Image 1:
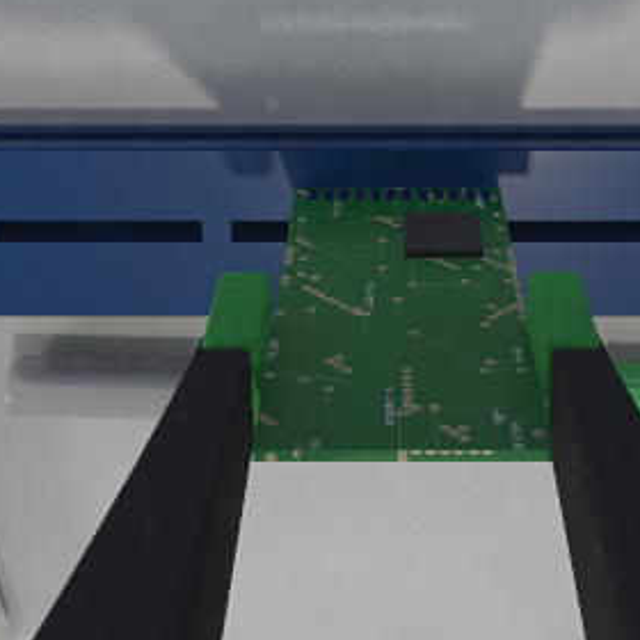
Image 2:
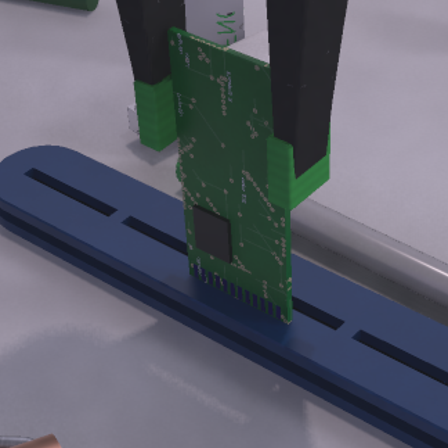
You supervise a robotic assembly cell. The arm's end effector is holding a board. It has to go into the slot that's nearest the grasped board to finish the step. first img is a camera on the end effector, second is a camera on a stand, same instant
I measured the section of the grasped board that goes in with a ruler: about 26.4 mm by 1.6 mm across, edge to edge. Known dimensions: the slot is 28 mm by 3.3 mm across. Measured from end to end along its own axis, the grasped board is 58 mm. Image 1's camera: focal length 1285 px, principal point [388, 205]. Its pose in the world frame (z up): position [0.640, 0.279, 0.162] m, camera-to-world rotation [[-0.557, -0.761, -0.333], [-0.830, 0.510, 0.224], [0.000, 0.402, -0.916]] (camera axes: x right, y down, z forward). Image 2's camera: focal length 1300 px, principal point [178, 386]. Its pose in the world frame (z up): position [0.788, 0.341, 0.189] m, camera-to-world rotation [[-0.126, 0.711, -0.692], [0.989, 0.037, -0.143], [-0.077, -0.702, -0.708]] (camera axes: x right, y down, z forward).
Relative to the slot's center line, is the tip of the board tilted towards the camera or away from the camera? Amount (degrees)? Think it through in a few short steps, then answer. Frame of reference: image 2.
Tip at [239, 297]
50 mm back along its center line: [228, 90]
If it were straight, that would be at [228, 90]
The difference has a component of 0.0 px towards the camera
At about 3.04 px/mm, that's 0.0 / 3.04 = 0.0 mm
Its rear end leans asin(0.0 / 50) = 0° that way
Answer: 0°
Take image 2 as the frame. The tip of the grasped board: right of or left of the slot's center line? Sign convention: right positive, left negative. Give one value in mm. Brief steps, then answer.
Tip at [239, 297], slot at [285, 298]
Gap along the axis ≈ 0.2 mm
Pushed straight in, it lands at [239, 298]
Its miss has a component of 45.9 px left
Scale that way ≈ 4.8 px/mm
Offset = 45.9 / 4.8 = 9.6 mm
Answer: -9.6
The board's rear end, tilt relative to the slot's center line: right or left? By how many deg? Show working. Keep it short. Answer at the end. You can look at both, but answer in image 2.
Tip at [239, 297]
50 mm back along its center line: [228, 90]
If it were straight, that would be at [228, 90]
The difference has a component of 0.0 px left
At about 5.51 px/mm, that's 0.0 / 5.51 = 0.0 mm
Its rear end leans asin(0.0 / 50) = 0° that way
Answer: 0°
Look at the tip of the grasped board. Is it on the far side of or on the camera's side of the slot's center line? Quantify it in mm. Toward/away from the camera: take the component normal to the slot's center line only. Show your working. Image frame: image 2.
Image 2: tip at [239, 297], slot at [285, 298]
Image 1: tip at [397, 193], slot at [337, 231]
Let g be the gap along the axis, d the offset away from image 2's camera, and s the offset to the right in image 2
s ≈ -9.5 mm
In image 2 it looks 0.6 mm out along the axis: 0.75 g + 0.66 d + 0.02 s = 0.6
In image 1 it looks 7.4 mm across the axis (right is positive): 0.71 d - 0.7 s = 7.4
Solving: g = 0.1 mm, d = 1.1 mm
Answer: 1.1 mm to the far side
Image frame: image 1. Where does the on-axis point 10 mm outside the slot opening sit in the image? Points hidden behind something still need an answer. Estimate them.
[334, 265]
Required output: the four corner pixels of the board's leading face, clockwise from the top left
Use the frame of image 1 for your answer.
[295, 188], [499, 188], [499, 199], [296, 199]
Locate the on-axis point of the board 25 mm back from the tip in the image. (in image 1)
[399, 281]
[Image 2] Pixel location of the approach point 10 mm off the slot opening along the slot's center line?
[285, 261]
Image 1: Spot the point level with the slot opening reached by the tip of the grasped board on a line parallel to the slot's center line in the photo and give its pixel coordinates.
[397, 193]
